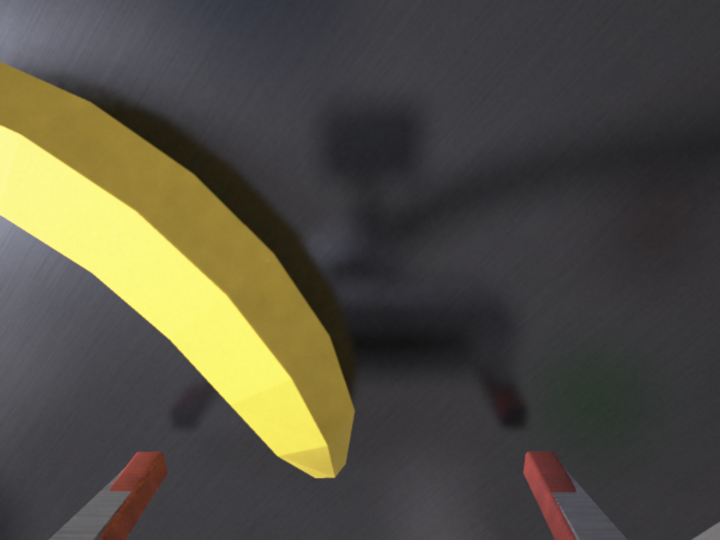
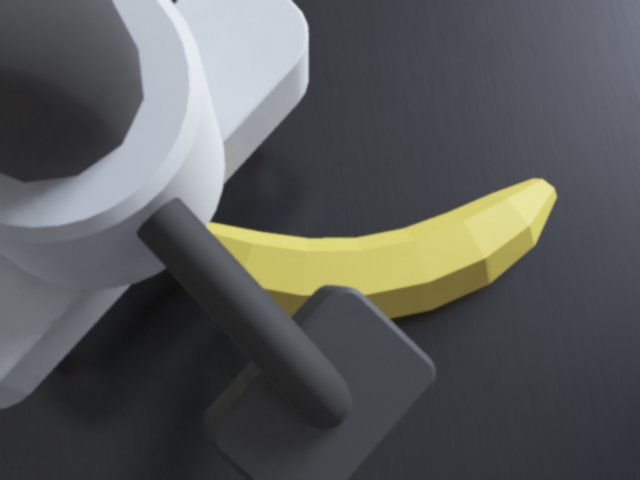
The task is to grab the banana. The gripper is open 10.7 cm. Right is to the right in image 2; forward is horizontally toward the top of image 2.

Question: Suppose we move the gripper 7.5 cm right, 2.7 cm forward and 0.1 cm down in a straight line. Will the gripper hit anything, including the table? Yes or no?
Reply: Yes
